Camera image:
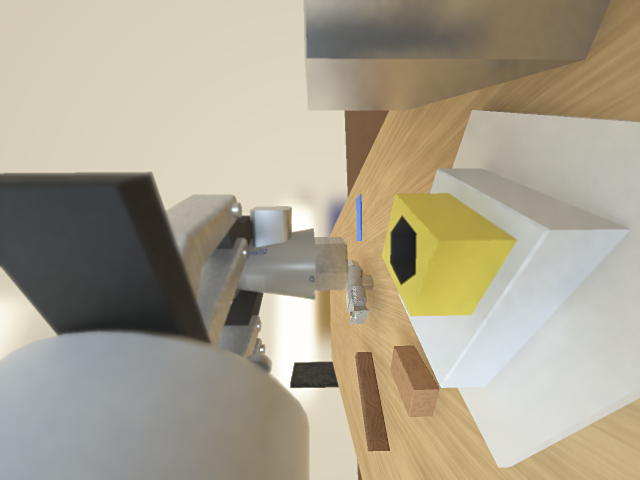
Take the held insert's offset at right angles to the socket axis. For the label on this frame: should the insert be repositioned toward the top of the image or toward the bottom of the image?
Top

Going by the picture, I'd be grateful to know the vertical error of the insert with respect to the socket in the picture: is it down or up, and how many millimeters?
Down, 4.7 mm

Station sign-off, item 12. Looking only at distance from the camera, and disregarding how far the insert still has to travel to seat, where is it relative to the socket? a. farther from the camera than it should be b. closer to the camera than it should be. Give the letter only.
a
